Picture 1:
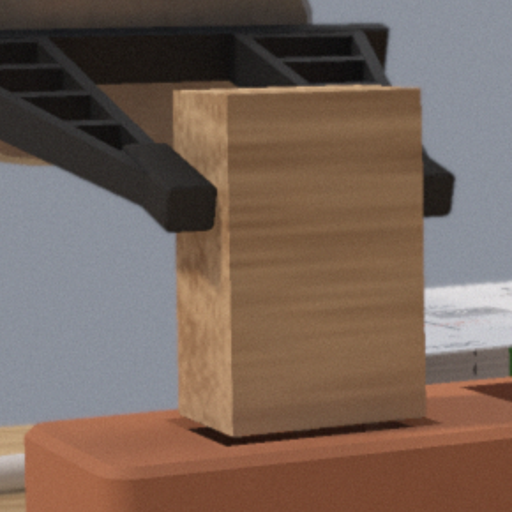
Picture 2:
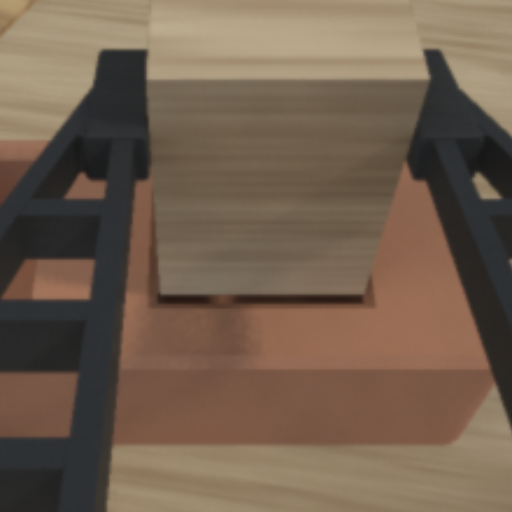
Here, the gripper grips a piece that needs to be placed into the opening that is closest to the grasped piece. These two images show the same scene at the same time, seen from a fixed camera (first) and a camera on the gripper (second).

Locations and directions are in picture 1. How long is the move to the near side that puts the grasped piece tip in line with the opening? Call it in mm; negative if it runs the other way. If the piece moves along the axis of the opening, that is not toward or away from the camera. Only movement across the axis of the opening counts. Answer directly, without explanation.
0.0
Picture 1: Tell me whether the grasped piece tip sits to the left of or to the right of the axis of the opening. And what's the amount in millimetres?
0.1 mm left
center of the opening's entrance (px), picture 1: (302, 421)
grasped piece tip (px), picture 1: (301, 416)
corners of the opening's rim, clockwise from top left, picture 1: (176, 420), (365, 401), (430, 423), (232, 443)
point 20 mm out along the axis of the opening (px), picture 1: (300, 322)
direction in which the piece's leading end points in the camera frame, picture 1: [0.02, 1.00, 0.03]
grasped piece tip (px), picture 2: (258, 234)
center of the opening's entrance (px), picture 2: (257, 237)
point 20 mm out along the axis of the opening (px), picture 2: (263, 183)
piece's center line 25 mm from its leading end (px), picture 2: (265, 166)
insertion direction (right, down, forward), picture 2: [0.00, 0.67, 0.75]
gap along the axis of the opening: 1.1 mm
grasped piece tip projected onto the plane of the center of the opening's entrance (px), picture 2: (258, 237)
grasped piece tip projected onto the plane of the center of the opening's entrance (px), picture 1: (301, 421)
